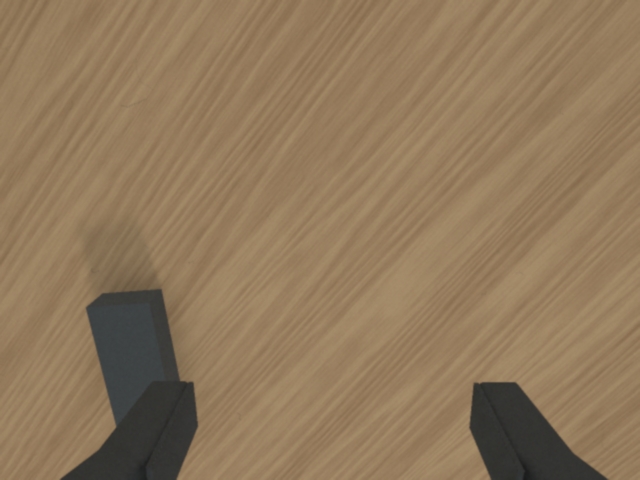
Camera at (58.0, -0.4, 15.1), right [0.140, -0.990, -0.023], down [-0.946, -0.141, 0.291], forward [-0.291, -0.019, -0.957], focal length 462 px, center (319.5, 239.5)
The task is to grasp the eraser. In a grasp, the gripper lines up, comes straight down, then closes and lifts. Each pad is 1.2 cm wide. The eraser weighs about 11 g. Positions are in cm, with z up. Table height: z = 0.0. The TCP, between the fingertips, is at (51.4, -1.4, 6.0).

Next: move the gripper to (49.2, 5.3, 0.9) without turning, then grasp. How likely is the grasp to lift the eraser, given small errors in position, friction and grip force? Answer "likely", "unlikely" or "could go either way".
likely

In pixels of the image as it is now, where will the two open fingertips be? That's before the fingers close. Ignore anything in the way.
(40, 339) and (220, 340)

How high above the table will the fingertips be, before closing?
0.9 cm
